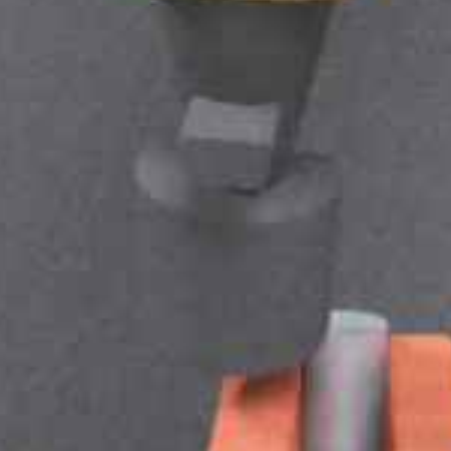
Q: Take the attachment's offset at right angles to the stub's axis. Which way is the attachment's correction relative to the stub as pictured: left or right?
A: Right
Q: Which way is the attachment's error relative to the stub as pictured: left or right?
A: Left
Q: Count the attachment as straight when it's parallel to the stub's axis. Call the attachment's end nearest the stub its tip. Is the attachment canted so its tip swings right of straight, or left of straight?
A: Left
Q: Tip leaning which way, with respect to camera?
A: Away from the camera.
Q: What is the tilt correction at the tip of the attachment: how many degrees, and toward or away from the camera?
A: 20° toward the camera
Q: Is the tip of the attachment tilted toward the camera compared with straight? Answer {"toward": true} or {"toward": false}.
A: {"toward": false}
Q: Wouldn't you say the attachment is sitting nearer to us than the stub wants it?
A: Yes
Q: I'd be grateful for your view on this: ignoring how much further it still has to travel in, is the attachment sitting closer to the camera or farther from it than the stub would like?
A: closer
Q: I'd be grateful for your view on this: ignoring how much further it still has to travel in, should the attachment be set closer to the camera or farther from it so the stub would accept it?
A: farther
